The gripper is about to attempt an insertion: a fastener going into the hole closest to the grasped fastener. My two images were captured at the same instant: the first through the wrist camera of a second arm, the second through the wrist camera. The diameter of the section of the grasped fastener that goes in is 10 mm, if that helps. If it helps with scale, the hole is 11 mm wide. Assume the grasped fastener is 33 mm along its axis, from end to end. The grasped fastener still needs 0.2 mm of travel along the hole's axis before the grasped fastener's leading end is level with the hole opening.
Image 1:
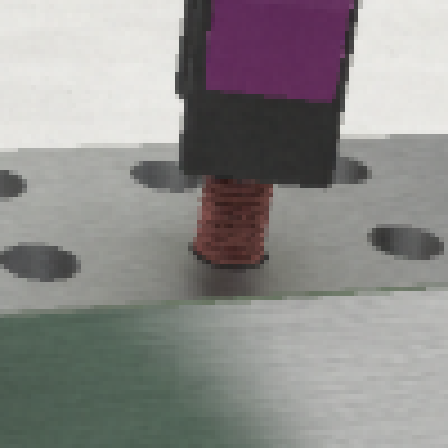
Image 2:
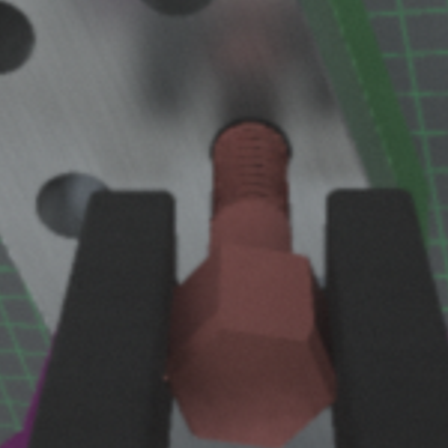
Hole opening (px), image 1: [228, 251]
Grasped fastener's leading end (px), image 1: [228, 250]
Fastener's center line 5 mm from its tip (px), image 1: [233, 217]
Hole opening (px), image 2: [250, 152]
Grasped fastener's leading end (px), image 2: [250, 153]
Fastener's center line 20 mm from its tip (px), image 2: [250, 279]
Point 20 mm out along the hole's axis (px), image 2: [252, 278]
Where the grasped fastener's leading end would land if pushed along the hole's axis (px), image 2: [250, 152]
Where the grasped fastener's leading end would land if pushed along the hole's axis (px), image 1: [228, 251]
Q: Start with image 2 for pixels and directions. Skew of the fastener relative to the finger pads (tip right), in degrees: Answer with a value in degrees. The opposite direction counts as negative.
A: 0.0
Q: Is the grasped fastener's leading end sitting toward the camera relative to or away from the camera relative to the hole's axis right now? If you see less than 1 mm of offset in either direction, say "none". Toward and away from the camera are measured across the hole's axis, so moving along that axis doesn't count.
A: none
